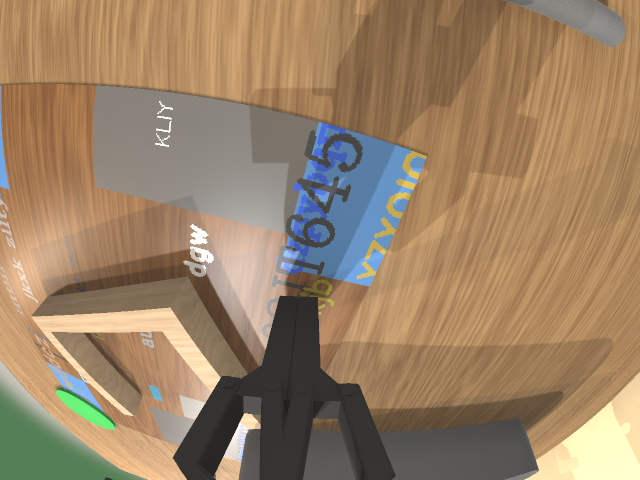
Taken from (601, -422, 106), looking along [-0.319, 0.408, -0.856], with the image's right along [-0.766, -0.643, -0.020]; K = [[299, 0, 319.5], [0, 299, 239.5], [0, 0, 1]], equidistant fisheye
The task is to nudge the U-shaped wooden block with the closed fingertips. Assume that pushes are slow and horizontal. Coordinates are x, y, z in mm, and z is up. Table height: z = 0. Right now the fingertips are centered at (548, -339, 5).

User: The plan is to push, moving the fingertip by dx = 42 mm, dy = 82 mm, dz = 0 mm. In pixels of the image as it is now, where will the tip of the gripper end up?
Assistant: (163, 341)

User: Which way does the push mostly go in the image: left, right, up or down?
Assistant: left

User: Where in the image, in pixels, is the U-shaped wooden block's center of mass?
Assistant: (129, 352)

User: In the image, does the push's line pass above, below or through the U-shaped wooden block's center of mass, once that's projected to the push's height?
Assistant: Through it

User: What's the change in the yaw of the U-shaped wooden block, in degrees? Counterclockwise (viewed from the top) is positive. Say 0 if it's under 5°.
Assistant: 0
